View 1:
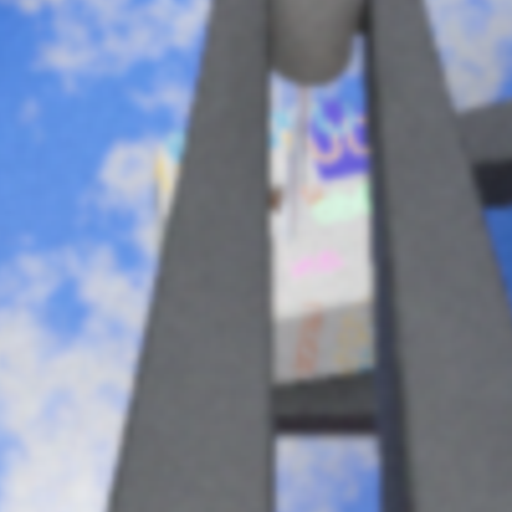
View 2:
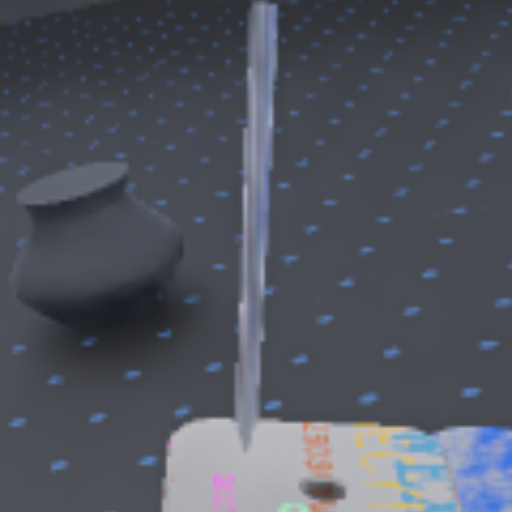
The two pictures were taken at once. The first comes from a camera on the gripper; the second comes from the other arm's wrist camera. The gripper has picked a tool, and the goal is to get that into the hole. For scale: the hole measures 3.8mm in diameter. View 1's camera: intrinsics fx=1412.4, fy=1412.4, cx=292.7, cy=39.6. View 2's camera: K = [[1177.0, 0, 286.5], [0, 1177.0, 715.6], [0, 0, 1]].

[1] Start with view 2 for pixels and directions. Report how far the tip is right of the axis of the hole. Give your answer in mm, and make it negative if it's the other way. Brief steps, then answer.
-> Tip at (245, 451), hole at (324, 487)
Gap along the axis ≈ 2.4 mm
Pushed straight in, it lands at (244, 476)
Its miss has a component of 81.3 px left
Scale that way ≈ 11.52 px/mm
Offset = 81.3 / 11.52 = 7.1 mm
So: -7.1
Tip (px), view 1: (287, 244)
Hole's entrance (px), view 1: (282, 197)
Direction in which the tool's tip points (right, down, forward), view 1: [-0.06, 0.59, 0.80]
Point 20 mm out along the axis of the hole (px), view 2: (346, 252)
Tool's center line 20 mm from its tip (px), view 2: (255, 208)
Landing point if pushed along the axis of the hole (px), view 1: (285, 255)

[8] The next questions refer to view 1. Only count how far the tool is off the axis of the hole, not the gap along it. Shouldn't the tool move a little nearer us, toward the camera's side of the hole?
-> No

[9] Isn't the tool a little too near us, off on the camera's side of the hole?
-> Yes

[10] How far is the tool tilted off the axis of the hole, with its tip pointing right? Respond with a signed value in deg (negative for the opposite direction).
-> 0
